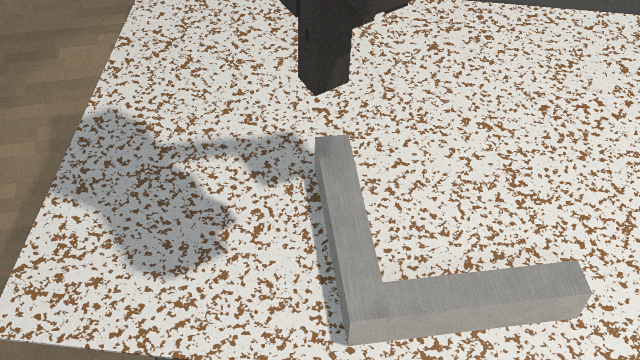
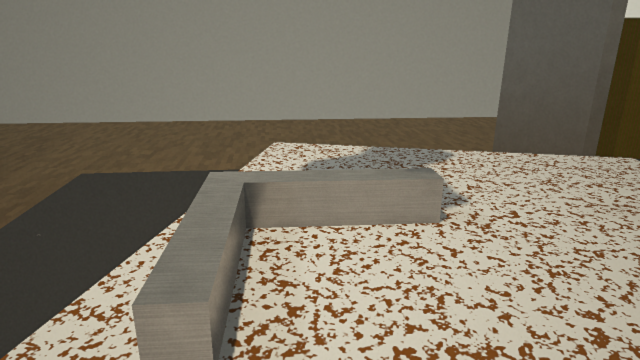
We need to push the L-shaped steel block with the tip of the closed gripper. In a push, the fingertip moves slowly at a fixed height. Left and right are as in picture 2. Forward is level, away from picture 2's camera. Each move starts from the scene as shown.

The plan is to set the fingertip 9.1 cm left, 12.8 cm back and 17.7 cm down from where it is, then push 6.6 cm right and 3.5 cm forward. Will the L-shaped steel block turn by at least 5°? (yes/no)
yes

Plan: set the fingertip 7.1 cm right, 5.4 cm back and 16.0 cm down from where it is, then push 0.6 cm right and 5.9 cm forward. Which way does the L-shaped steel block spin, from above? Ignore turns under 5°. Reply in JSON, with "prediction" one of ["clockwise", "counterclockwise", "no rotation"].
{"prediction": "counterclockwise"}

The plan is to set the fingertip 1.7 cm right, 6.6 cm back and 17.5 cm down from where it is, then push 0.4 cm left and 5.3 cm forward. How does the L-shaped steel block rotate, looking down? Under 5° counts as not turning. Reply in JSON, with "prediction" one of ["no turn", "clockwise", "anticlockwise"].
{"prediction": "anticlockwise"}

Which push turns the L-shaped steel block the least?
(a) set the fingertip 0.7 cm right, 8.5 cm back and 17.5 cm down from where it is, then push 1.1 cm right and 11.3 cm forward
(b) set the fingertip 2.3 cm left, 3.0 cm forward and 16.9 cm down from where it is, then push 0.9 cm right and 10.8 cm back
(b)

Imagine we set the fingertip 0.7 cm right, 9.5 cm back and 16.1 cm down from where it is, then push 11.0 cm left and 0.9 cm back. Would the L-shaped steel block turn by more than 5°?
Yes.

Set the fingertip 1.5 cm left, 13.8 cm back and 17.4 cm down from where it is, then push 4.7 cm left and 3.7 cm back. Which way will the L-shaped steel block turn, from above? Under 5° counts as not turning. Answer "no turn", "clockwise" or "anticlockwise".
clockwise

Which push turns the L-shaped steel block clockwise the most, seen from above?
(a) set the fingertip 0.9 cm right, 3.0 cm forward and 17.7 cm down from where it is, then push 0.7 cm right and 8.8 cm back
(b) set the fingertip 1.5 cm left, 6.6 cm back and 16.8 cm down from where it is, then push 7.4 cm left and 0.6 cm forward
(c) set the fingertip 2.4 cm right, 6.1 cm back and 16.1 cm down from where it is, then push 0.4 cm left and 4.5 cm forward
(a)

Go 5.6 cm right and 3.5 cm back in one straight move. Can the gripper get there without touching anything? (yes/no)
yes

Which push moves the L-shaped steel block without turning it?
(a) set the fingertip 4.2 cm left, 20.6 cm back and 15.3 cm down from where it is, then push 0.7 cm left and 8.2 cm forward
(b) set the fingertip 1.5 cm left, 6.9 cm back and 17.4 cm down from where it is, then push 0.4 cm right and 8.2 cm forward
(b)

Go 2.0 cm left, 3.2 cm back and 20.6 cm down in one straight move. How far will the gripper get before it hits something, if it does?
About 15.1 cm

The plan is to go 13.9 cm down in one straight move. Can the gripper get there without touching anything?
Yes

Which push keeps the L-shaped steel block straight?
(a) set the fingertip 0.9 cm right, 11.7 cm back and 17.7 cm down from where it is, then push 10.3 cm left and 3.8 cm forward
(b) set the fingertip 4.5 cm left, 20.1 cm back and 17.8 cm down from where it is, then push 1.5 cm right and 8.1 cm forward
(b)
